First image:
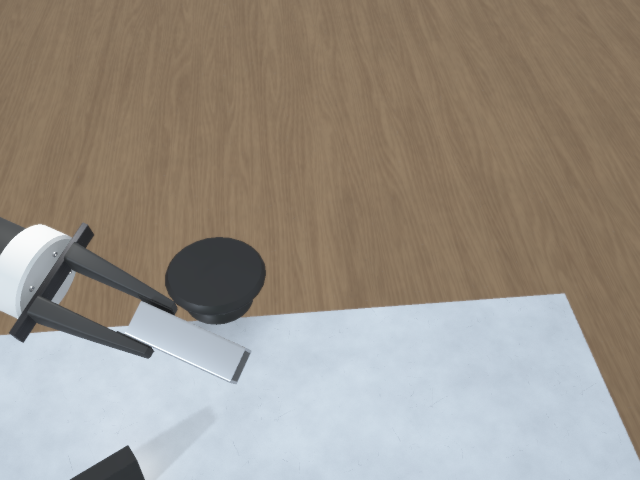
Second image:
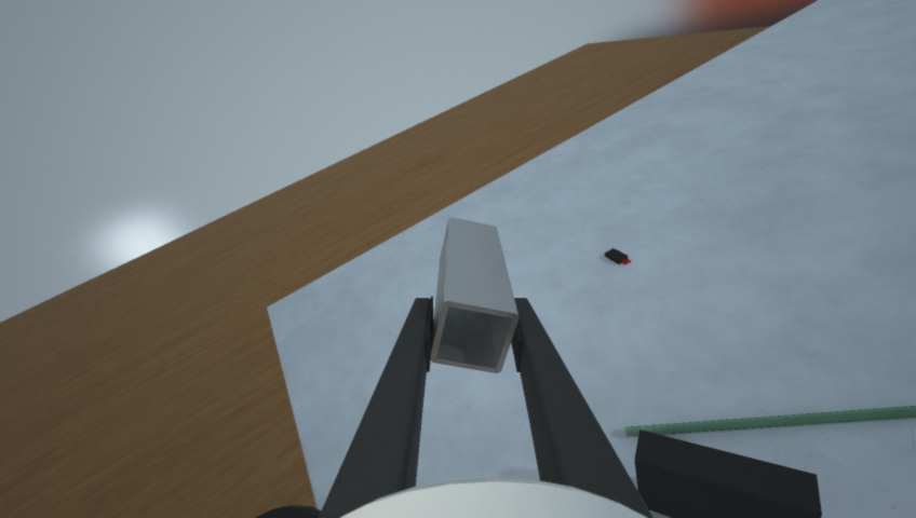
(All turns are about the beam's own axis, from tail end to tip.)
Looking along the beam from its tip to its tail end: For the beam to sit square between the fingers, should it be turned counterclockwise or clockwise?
Clockwise
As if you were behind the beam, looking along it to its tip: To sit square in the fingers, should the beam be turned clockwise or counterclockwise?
Counterclockwise
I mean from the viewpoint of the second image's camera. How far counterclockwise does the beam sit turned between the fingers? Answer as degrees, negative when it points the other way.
-12
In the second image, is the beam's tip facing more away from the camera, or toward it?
Away
